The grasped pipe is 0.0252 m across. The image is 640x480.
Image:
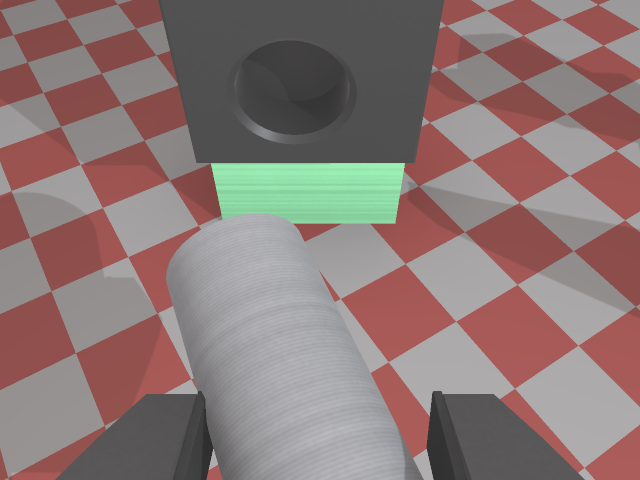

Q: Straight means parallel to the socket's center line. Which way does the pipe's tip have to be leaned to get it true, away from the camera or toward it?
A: Toward
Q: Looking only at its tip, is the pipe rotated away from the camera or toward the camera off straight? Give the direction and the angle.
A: Away from the camera, 5°
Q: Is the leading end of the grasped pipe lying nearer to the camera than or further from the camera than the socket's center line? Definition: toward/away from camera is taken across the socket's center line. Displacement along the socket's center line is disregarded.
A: Further
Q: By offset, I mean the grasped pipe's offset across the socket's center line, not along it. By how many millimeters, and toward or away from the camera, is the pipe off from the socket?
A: 1 mm away from the camera.
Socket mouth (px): (292, 95)
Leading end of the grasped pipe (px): (237, 264)
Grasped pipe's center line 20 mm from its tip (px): (274, 358)
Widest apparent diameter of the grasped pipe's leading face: 142 px
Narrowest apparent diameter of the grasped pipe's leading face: 86 px
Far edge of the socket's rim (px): (287, 138)
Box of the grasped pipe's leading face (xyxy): [166, 213, 302, 308]
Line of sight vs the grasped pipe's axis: 52°
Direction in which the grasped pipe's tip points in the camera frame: [-0.37, -0.71, 0.59]
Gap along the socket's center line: 47 mm
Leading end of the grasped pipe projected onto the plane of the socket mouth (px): (255, 97)
